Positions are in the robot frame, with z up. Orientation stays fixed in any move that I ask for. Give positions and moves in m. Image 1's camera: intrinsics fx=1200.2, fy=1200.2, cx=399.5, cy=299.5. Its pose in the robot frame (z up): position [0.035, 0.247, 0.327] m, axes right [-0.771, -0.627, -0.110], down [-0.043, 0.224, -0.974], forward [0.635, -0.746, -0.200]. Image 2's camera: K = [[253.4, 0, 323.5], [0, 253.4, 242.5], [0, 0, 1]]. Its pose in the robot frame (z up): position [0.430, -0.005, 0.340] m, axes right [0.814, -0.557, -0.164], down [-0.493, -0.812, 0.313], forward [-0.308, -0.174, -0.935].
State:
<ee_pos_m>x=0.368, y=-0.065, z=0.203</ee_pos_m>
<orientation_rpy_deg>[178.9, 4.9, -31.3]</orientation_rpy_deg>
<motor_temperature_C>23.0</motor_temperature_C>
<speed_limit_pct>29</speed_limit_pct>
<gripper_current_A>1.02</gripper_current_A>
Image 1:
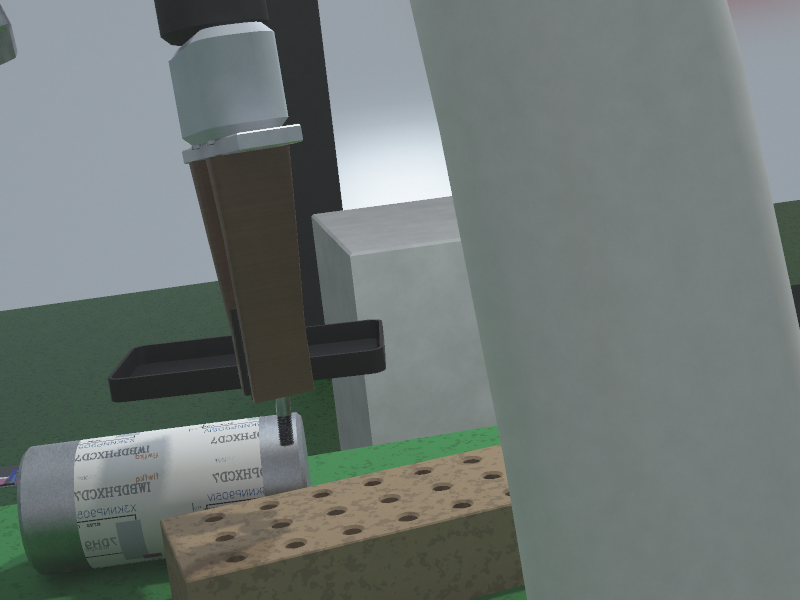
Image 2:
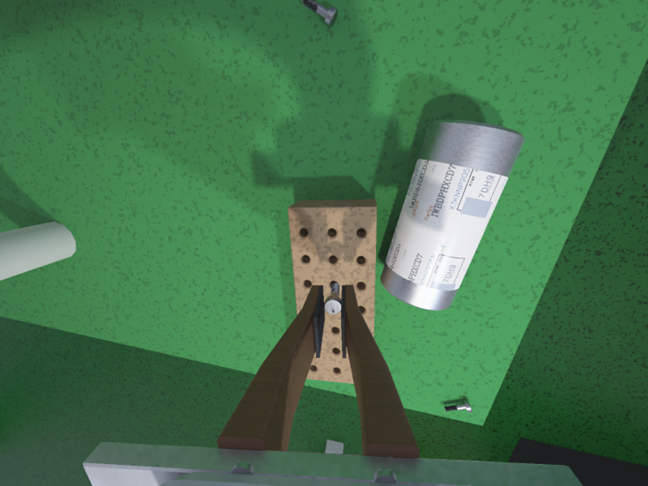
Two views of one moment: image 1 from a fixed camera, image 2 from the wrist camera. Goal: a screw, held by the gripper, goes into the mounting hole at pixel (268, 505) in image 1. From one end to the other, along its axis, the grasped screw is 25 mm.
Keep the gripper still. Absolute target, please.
x=0.368, y=-0.065, z=0.203
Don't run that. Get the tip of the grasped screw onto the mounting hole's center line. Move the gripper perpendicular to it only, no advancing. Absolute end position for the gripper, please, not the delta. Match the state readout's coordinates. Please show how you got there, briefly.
Now at x=0.368, y=-0.065, z=0.203
Move by x=0.018, y=-0.002, z=0.000
x: 0.368 + 0.018 = 0.386
y: -0.065 - 0.002 = -0.067
z: 0.203 + 0.000 = 0.203
=> x=0.386, y=-0.067, z=0.203
